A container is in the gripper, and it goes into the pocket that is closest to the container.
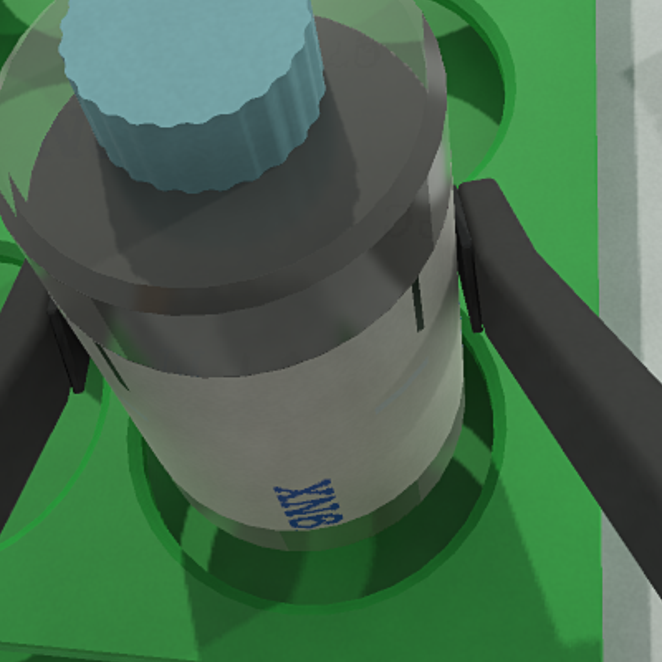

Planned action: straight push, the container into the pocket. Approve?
Yes. It's lined up and straight, so guide it straight in.
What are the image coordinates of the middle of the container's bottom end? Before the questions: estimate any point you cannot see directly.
(308, 399)
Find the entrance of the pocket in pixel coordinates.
(313, 418)
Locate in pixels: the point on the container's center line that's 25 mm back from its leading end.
(287, 334)
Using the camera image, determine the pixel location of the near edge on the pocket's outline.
(373, 590)
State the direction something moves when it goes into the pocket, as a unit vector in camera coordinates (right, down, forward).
[0.15, 0.53, 0.84]
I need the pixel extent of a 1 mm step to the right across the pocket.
6.2
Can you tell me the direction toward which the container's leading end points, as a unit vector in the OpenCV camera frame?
[0.14, 0.53, 0.84]
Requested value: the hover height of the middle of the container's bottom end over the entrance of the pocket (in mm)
2
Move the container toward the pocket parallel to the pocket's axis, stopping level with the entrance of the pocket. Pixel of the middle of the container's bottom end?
(310, 403)
